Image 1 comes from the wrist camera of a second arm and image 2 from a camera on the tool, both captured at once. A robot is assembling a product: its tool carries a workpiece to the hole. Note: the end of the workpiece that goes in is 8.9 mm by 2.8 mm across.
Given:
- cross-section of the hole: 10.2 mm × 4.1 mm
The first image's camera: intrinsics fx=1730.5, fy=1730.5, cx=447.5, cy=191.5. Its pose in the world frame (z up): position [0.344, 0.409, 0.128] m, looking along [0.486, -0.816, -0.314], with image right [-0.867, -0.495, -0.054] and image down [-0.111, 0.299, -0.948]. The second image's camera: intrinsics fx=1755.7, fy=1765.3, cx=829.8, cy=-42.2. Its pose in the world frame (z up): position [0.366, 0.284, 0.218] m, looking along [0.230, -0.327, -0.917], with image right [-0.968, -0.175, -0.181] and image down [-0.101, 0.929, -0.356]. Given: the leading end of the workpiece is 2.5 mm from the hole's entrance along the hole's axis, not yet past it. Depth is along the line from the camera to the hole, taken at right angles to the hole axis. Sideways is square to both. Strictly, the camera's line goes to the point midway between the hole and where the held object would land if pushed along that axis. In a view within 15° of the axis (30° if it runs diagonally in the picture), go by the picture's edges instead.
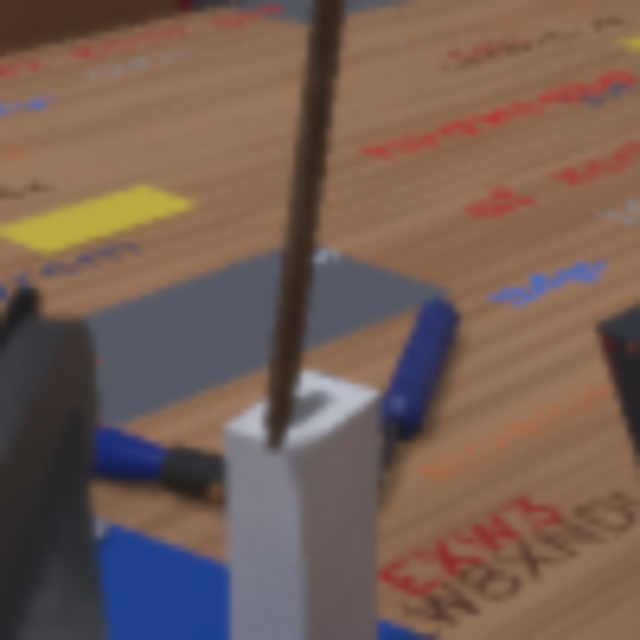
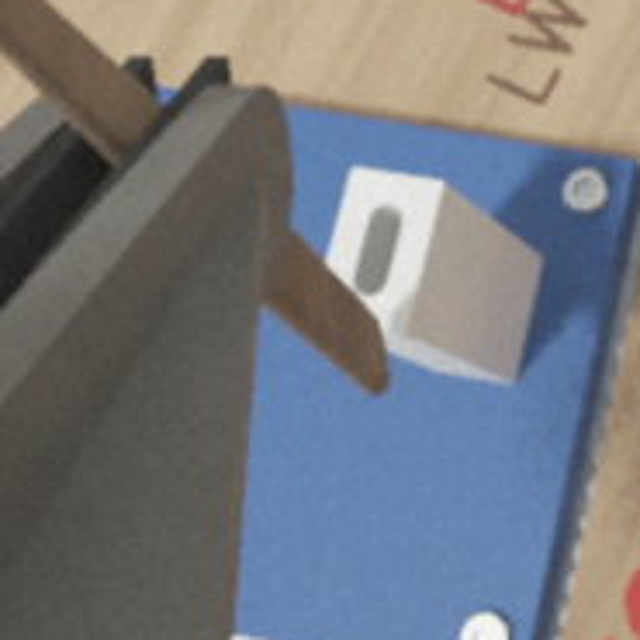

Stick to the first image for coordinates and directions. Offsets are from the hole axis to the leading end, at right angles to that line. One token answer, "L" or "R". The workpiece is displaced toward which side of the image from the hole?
L
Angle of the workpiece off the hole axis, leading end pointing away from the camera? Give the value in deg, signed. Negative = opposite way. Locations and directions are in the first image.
-2
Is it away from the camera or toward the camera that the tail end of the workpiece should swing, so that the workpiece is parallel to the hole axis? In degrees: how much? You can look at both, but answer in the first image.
toward, 2°
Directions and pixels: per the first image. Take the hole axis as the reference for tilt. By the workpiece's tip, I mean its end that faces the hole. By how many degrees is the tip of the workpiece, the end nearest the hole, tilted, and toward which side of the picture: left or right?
7° to the left
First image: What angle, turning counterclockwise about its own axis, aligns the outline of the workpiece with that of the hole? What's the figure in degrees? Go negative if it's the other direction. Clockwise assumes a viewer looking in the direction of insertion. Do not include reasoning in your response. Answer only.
-25
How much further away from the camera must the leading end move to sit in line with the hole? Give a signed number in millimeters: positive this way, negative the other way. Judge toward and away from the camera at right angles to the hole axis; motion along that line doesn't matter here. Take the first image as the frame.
12.1
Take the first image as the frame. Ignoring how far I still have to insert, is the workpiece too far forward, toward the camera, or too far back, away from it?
It's too far forward.
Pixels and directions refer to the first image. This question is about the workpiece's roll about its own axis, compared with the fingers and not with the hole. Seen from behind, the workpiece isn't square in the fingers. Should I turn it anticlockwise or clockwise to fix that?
clockwise
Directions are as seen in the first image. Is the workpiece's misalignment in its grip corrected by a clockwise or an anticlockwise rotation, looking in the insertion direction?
Clockwise
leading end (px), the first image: x=276, y=441
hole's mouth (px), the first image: x=303, y=409
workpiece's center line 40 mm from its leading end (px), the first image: x=319, y=92
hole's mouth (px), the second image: x=378, y=249
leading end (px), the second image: x=380, y=362
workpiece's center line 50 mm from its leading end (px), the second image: x=233, y=223
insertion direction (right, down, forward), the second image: [0.10, 0.35, 0.93]
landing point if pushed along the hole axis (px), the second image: x=388, y=365
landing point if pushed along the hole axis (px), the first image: x=277, y=462
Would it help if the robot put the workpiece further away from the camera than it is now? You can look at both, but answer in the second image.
Yes
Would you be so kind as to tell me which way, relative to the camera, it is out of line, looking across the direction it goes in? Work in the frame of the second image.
Toward the camera
